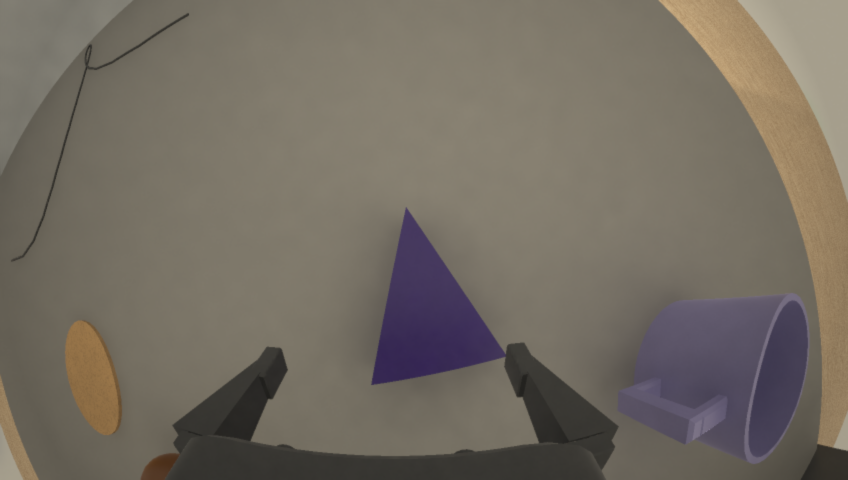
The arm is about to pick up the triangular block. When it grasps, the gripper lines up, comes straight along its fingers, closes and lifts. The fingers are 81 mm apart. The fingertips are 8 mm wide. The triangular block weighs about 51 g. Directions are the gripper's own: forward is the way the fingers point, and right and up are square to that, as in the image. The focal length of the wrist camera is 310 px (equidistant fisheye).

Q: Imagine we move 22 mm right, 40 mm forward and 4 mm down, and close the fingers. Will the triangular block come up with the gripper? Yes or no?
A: Yes
